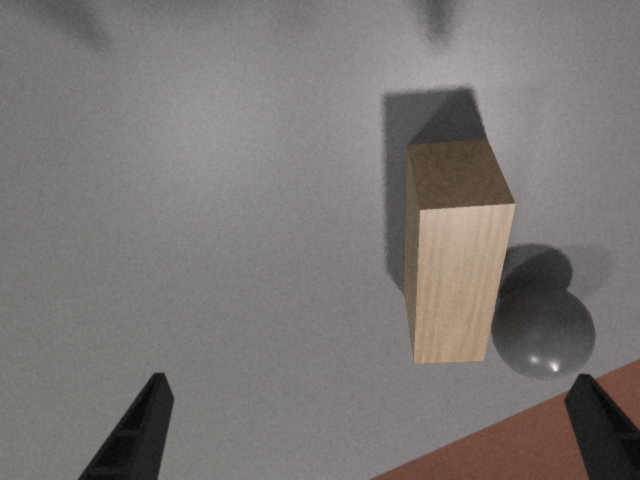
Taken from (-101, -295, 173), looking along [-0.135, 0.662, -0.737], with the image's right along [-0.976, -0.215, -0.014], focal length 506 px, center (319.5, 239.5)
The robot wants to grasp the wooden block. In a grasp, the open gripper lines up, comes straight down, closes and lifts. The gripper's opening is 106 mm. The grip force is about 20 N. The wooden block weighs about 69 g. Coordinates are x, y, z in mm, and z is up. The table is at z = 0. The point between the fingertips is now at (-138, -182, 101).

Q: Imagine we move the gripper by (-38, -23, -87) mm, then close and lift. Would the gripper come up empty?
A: No

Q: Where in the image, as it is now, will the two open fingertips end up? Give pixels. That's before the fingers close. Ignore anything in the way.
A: (328, 159) and (616, 157)

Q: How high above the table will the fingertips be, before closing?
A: 14 mm
